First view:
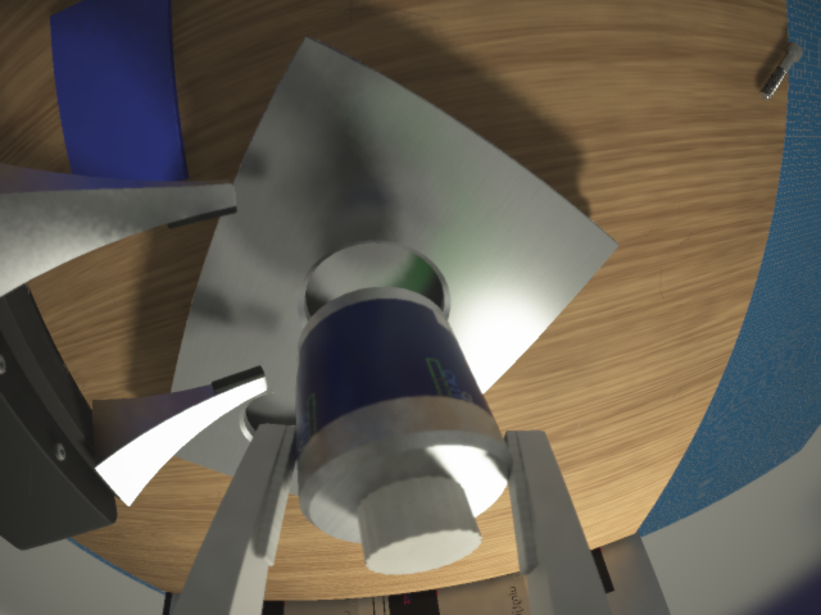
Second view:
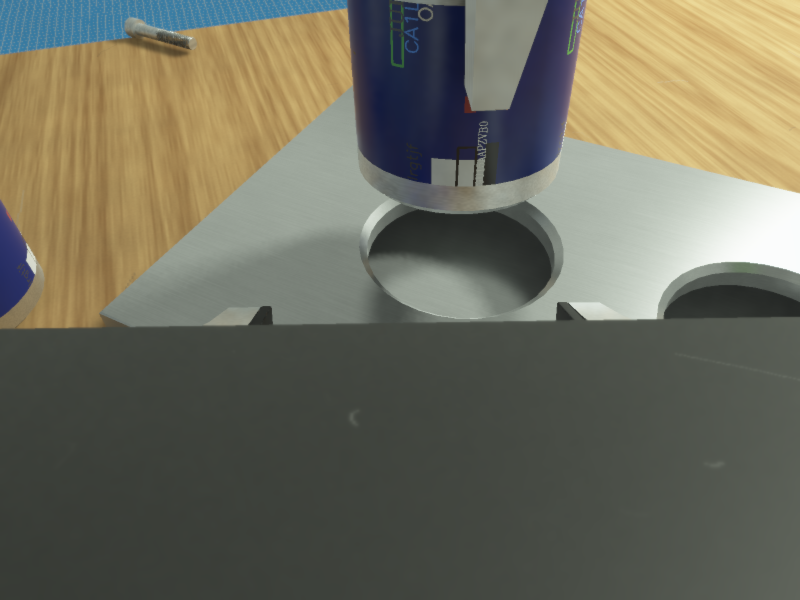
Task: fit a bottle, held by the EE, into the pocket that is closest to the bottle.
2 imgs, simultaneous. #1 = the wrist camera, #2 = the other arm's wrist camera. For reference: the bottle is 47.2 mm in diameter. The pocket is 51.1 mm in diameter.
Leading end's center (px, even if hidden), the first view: (375, 350)
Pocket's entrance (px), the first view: (374, 310)
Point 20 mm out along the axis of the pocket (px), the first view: (375, 347)
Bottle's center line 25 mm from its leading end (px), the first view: (389, 412)
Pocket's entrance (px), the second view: (460, 242)
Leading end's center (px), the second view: (457, 166)
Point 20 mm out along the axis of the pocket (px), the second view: (467, 181)
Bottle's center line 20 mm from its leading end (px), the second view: (460, 83)
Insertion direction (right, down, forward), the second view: [0.00, 0.68, 0.73]
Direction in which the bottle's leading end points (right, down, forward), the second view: [0.02, 0.76, 0.65]
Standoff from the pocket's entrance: 24.7 mm
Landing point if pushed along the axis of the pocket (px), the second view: (450, 243)
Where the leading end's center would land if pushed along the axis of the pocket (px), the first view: (374, 303)
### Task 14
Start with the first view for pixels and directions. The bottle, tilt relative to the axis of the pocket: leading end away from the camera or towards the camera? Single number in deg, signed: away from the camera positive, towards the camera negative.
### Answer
1
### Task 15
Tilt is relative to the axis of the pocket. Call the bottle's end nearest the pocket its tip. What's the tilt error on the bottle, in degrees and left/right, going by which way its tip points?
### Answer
7° left
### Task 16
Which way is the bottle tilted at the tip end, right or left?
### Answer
Left
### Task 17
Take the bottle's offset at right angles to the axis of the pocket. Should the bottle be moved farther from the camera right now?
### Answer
Yes
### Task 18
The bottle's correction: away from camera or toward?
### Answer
Away from the camera.
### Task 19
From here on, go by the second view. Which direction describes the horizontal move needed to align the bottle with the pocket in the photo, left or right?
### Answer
Right
